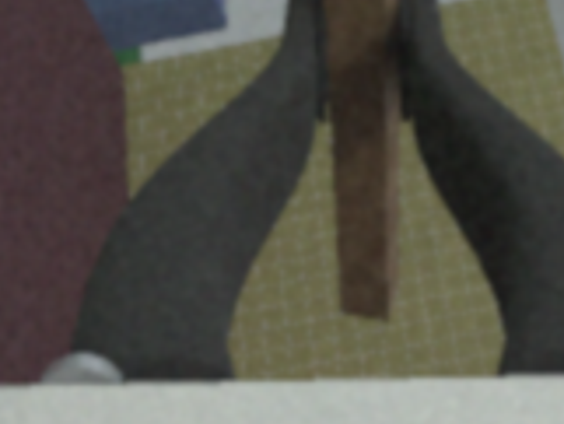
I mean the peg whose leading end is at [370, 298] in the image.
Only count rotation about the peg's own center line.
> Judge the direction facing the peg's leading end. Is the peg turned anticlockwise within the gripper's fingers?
Yes
